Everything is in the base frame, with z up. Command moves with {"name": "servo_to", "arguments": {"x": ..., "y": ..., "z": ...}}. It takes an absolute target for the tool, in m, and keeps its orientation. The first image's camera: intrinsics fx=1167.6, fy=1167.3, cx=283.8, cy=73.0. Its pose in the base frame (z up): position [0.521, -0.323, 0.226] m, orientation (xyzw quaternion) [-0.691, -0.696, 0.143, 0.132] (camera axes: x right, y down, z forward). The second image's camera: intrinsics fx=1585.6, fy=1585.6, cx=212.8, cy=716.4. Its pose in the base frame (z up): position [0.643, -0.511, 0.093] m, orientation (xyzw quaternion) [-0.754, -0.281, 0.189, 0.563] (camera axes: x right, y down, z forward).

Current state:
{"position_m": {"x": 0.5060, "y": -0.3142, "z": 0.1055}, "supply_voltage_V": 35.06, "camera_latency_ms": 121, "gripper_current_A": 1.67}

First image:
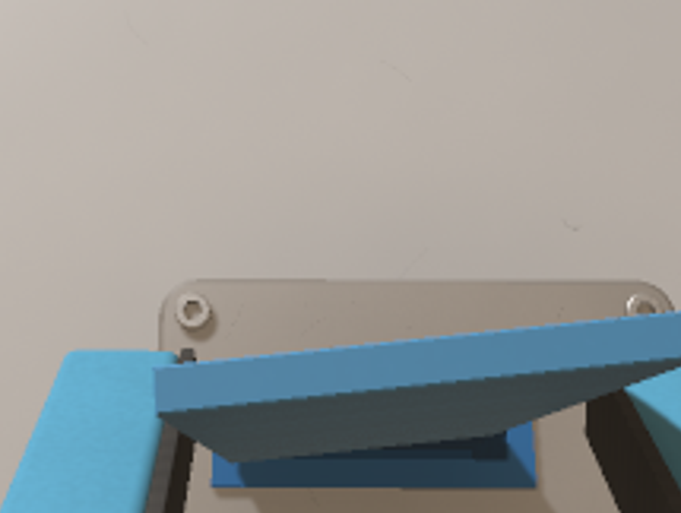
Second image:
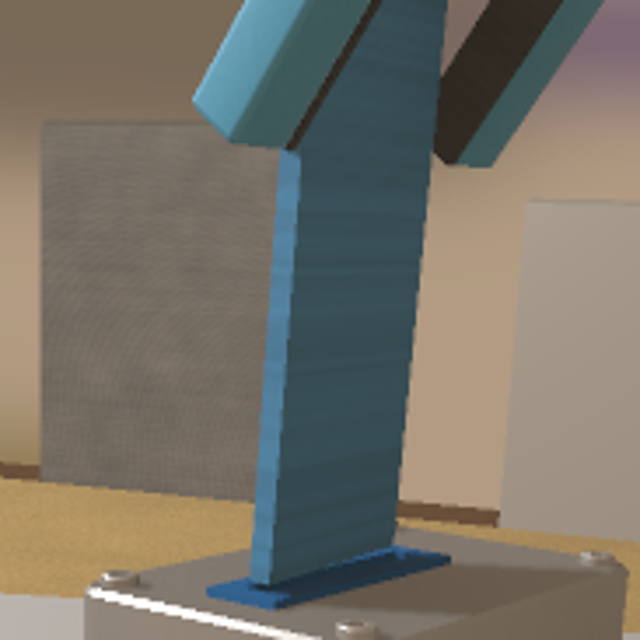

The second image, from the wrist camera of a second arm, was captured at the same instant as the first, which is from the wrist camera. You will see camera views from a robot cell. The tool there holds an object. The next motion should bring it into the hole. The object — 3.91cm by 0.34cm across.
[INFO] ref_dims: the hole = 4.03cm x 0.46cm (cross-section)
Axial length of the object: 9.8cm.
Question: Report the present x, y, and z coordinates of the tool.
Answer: {"x": 0.5060, "y": -0.3142, "z": 0.1055}
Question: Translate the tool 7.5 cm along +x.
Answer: {"name": "servo_to", "arguments": {"x": 0.5810, "y": -0.3142, "z": 0.1055}}
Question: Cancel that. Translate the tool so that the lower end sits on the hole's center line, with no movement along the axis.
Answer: {"name": "servo_to", "arguments": {"x": 0.5067, "y": -0.3123, "z": 0.1055}}
